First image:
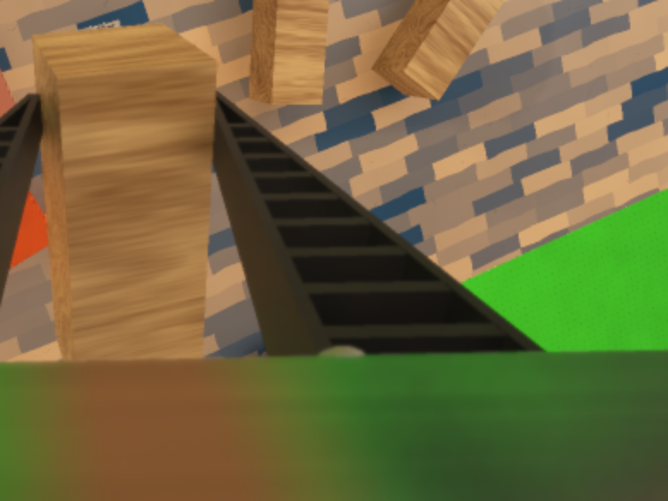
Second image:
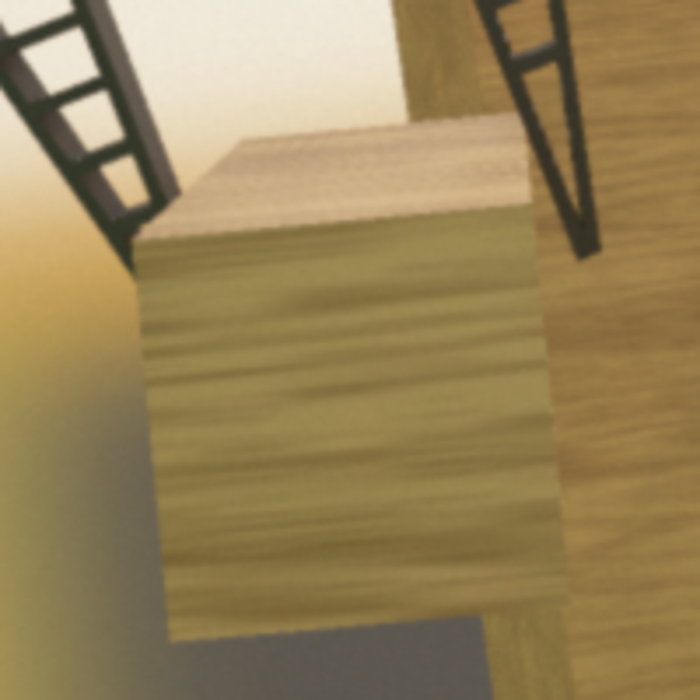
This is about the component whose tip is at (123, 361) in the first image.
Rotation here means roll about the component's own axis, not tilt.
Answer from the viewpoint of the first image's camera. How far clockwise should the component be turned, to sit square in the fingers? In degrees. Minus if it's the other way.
16.2
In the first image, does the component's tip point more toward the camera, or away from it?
away
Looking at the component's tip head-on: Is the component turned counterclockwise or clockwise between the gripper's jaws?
clockwise
